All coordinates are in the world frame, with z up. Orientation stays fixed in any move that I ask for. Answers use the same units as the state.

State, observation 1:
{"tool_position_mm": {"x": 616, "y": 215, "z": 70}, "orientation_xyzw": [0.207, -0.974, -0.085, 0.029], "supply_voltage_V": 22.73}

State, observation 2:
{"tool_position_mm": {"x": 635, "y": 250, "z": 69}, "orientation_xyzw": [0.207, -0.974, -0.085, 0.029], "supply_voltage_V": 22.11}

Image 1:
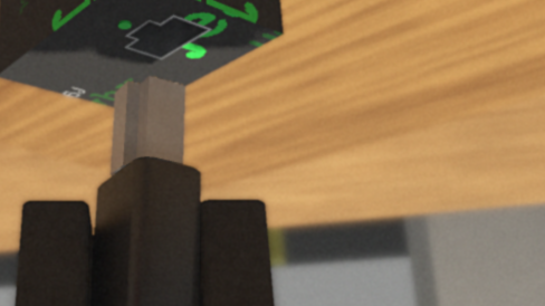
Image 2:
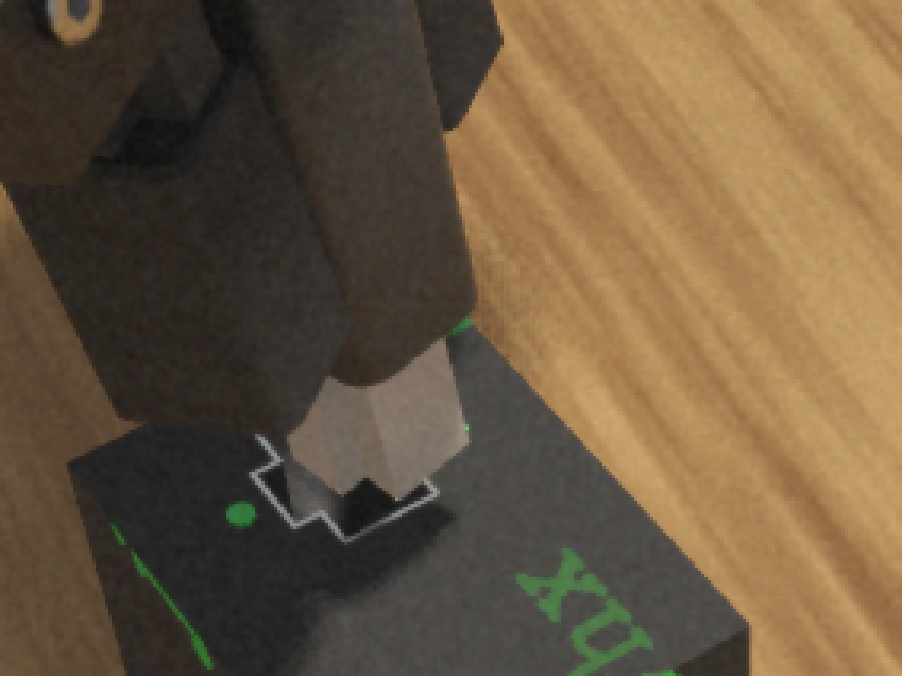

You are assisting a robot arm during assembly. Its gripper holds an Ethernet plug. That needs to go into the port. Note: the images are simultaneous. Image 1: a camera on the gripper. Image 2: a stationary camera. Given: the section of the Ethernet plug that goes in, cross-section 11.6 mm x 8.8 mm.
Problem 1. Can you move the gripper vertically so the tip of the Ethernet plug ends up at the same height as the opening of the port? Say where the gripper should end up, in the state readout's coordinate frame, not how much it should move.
{"x": 635, "y": 250, "z": 61}
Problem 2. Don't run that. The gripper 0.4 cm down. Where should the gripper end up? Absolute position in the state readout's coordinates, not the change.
{"x": 635, "y": 250, "z": 65}
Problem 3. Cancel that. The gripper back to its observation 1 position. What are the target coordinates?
{"x": 616, "y": 215, "z": 70}
